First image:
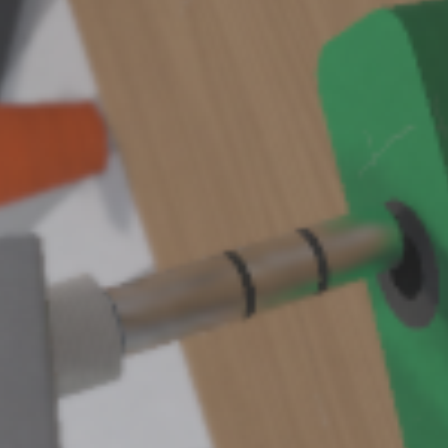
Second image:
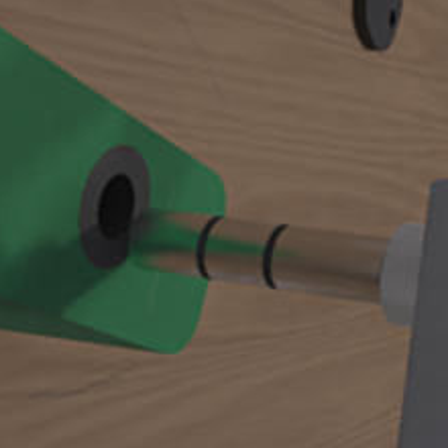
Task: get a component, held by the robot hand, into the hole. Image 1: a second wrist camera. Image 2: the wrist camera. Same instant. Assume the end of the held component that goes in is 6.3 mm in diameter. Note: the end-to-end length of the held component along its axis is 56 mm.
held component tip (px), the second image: (139, 237)
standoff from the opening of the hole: 1.7 mm
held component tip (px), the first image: (392, 233)
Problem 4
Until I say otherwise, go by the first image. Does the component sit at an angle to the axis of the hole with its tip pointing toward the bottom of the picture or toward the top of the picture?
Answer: up
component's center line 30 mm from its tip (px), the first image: (100, 327)
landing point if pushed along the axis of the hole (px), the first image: (407, 230)
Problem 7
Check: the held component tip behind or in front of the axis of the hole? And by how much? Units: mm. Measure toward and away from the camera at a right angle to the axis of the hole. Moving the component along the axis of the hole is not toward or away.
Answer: in front, 2.2 mm
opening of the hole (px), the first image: (404, 265)
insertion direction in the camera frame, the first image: [0.96, -0.16, 0.21]
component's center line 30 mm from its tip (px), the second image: (402, 273)
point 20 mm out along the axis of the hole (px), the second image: (295, 227)
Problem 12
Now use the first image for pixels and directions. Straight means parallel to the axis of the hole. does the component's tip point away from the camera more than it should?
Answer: yes
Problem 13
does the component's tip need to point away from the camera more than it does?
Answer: no
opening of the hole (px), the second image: (116, 206)
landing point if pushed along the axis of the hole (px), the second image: (124, 235)
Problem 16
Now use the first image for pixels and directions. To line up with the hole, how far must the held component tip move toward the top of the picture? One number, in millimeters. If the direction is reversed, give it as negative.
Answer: -3.2
